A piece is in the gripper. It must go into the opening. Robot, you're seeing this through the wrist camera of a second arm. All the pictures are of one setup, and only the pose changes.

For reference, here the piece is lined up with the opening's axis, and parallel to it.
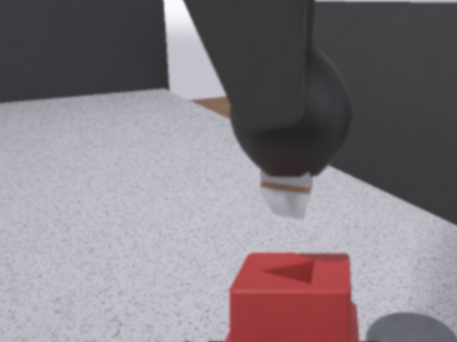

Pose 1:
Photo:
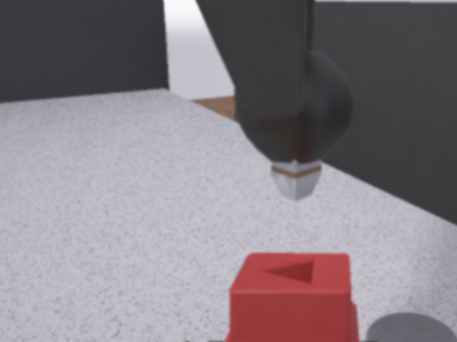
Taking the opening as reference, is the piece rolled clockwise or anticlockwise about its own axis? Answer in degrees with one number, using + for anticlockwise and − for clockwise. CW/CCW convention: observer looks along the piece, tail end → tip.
-26
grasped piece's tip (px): (296, 197)
